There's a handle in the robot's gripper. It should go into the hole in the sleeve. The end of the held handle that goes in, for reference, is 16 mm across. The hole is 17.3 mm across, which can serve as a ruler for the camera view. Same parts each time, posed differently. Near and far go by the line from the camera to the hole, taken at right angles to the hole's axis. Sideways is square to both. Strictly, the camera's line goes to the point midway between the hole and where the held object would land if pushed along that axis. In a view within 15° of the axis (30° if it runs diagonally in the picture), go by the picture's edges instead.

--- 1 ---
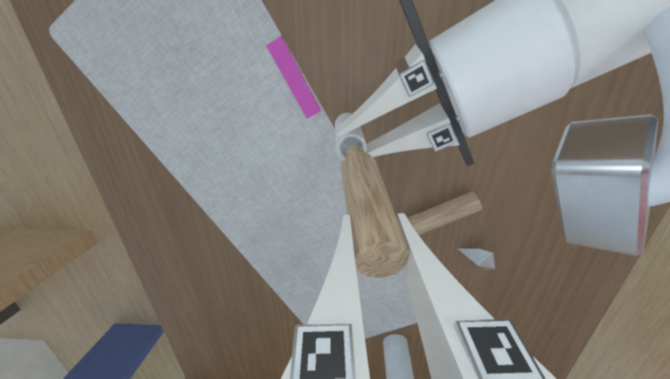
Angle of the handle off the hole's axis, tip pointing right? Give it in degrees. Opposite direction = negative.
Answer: -1.1
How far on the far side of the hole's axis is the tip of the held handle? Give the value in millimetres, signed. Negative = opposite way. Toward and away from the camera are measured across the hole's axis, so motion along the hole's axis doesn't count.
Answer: 2.7
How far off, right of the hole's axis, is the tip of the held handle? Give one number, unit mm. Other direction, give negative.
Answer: 1.7
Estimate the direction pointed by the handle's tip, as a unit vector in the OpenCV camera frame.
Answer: [-0.05, -0.56, 0.83]

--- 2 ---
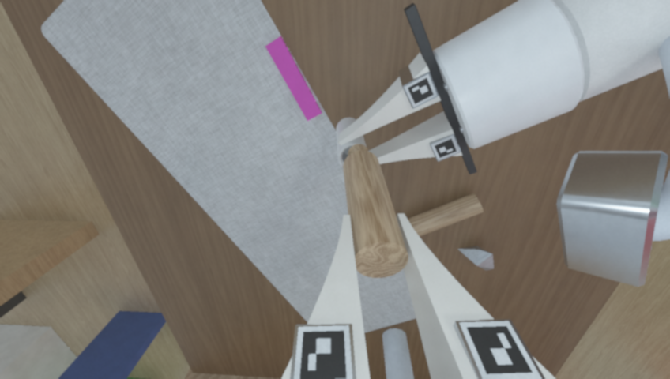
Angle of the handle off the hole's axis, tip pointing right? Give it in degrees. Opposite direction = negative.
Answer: 0.0
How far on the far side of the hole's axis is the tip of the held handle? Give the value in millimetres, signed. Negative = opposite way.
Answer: -3.3
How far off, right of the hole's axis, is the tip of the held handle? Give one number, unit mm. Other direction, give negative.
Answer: 4.3
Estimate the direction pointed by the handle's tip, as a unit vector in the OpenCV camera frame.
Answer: [-0.02, -0.57, 0.82]

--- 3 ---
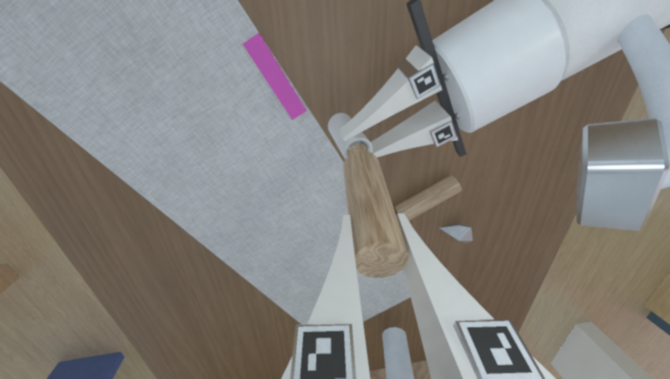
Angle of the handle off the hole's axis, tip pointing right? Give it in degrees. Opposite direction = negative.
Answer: 10.0
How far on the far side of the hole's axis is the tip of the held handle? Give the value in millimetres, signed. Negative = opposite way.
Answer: -2.1
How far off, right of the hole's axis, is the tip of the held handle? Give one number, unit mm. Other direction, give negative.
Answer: -0.5
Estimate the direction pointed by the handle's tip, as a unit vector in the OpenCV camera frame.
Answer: [-0.02, -0.57, 0.82]

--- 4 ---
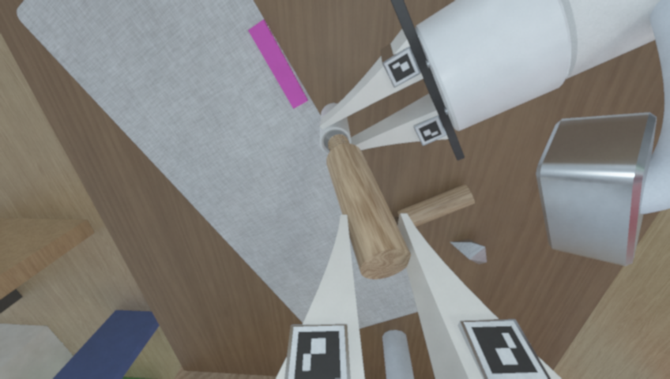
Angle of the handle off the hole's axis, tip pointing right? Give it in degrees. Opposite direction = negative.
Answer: -9.7
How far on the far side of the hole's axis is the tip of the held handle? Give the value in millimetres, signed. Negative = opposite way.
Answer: 0.2
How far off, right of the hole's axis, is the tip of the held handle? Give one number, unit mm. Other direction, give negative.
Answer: 2.0
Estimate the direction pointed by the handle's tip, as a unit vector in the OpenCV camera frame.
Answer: [-0.20, -0.66, 0.73]
